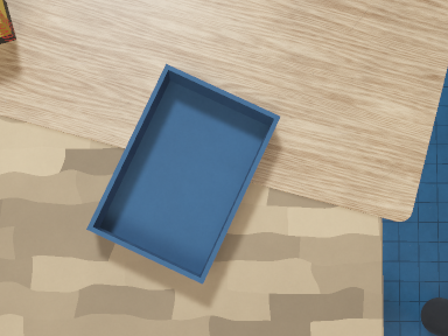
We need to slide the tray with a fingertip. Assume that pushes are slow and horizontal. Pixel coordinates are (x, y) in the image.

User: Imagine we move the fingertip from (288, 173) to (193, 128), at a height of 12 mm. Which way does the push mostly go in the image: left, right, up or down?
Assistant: left

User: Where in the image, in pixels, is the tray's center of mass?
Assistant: (184, 175)

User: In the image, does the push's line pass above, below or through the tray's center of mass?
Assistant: Above it

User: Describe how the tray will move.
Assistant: It slides, and turns counterclockwise by about 35° (seen from above).
